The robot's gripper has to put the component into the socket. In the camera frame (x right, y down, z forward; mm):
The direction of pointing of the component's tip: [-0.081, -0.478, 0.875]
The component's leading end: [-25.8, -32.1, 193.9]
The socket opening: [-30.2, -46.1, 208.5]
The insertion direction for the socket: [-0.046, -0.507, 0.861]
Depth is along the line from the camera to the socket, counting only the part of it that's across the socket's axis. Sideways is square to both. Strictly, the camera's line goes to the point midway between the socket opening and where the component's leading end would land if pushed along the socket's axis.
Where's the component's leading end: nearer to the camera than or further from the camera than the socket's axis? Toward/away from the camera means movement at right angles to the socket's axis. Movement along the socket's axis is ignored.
further
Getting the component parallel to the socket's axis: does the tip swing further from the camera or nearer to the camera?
nearer
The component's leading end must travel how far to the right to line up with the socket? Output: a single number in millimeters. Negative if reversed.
-4.6
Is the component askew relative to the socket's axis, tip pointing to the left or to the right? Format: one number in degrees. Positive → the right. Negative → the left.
-1
